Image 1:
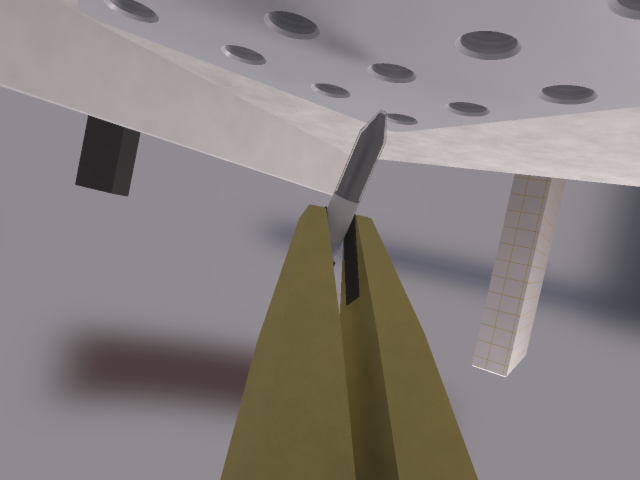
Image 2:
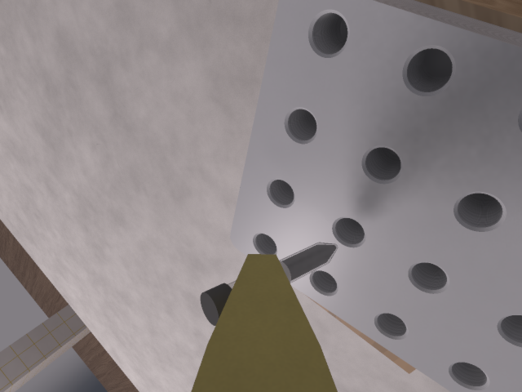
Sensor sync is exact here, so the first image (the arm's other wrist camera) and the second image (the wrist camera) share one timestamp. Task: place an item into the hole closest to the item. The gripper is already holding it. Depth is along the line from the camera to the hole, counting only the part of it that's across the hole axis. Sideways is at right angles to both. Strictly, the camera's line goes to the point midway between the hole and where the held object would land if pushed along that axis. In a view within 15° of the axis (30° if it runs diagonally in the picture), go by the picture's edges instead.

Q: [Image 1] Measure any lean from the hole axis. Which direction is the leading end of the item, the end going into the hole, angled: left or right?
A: right
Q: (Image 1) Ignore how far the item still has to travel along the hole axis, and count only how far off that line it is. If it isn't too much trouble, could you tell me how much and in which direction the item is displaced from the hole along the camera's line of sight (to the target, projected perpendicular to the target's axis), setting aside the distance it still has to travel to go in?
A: 1.1 mm away from the camera
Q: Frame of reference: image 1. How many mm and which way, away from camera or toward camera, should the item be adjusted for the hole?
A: 1.1 mm toward the camera.
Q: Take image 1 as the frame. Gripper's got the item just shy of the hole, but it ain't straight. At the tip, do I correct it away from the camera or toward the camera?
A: Away
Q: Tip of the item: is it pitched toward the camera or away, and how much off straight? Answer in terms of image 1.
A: Toward, 15°
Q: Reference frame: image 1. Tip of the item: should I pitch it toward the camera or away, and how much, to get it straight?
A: Away, 15°
